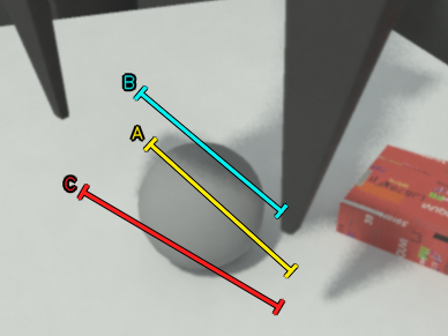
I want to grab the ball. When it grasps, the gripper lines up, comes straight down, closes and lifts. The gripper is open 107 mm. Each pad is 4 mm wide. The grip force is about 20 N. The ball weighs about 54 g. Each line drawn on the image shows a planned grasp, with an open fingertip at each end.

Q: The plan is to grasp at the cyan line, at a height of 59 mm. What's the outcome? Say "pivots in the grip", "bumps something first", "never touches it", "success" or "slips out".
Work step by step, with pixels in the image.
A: Open fingertips: [140, 93] and [281, 211]
Way in: clear.
Between the pads: nothing. They close 3 mm short of it.
Answer: never touches it
